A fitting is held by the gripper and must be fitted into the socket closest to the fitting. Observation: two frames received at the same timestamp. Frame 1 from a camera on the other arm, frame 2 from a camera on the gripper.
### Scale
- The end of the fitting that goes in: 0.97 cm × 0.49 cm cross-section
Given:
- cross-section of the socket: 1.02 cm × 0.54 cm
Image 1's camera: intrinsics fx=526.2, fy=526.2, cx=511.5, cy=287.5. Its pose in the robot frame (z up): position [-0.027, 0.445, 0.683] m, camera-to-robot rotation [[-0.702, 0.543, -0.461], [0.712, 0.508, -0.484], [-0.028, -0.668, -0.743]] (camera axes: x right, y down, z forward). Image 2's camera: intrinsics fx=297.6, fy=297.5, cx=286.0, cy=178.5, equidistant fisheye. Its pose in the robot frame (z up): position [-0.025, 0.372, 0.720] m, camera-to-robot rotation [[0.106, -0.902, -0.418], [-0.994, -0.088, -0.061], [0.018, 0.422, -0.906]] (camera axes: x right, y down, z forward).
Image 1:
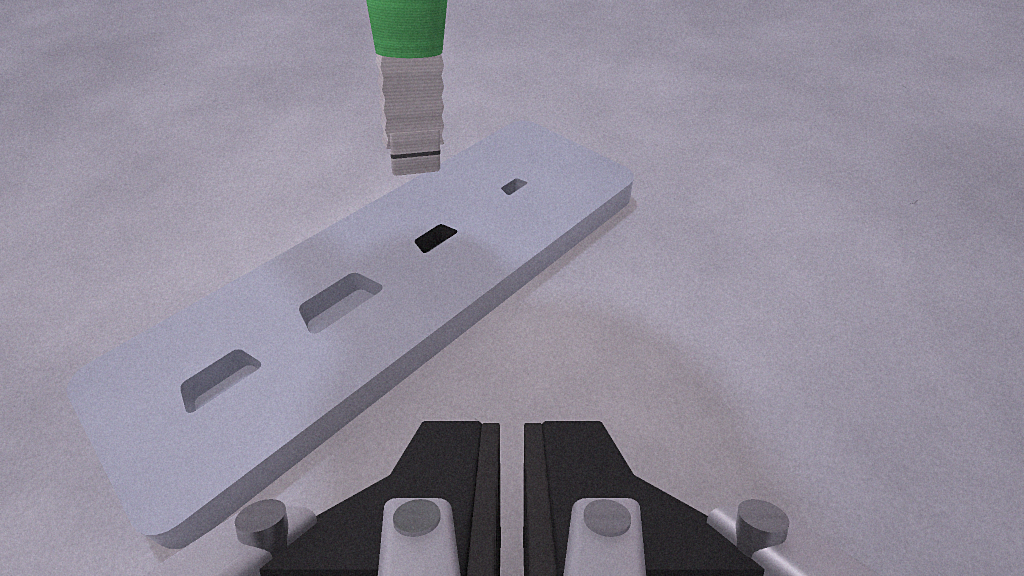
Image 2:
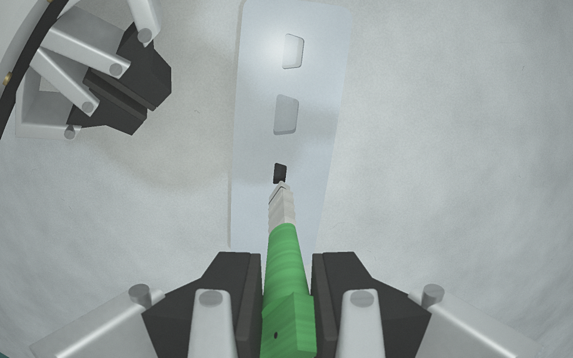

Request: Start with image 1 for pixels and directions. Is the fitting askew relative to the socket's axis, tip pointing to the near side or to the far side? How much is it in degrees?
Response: Near side, 9 deg
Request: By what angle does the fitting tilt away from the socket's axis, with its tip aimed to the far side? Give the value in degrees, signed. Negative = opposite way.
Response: -9
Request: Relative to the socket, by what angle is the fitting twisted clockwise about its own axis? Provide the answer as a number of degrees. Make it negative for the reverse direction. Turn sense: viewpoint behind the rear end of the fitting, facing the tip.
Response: 23
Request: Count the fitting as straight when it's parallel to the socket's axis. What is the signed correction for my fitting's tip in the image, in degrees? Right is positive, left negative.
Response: 8°
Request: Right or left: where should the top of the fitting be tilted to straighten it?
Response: left
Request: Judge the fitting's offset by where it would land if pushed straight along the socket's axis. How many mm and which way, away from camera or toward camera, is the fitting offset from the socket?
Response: 1.0 mm toward the camera.
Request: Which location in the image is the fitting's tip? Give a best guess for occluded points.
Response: (414, 168)
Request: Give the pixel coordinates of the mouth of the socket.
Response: (434, 237)
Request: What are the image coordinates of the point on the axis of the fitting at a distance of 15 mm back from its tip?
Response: (411, 92)
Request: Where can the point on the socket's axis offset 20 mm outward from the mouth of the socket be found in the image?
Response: (420, 164)
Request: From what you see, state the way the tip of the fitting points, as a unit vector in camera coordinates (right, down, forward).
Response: [-0.08, 0.79, 0.61]
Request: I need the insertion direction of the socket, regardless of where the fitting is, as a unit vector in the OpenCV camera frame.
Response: [0.03, 0.67, 0.74]
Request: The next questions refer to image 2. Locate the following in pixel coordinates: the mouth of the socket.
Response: (279, 174)
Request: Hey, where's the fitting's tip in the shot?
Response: (280, 191)
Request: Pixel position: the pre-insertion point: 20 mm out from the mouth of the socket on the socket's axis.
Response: (279, 195)
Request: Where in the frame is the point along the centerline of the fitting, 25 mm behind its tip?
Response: (282, 241)
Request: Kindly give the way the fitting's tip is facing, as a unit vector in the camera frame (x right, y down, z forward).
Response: [-0.04, -0.60, 0.80]
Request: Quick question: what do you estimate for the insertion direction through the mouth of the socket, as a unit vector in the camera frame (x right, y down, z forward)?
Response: [-0.02, -0.42, 0.91]
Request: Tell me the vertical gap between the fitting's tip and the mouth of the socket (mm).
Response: 19.9 mm
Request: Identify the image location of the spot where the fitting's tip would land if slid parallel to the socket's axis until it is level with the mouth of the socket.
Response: (280, 170)
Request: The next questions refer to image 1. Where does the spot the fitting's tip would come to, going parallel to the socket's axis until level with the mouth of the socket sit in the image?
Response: (428, 241)
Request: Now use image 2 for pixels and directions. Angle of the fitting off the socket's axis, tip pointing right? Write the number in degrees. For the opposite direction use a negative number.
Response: -2
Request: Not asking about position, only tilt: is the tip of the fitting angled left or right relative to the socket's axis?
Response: Left
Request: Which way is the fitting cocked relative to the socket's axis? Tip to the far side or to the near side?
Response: Near side
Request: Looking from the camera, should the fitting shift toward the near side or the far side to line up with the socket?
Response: Far side
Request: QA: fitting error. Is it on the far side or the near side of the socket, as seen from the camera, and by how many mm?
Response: Near side, 1.8 mm
